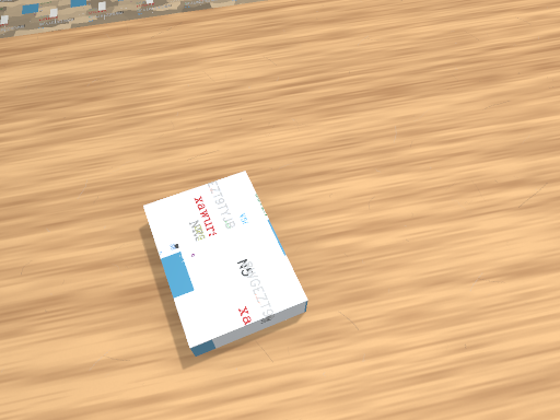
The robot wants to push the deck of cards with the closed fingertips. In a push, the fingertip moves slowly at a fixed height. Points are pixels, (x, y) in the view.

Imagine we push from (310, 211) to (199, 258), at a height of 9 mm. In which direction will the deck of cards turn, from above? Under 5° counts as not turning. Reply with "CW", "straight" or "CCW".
CCW
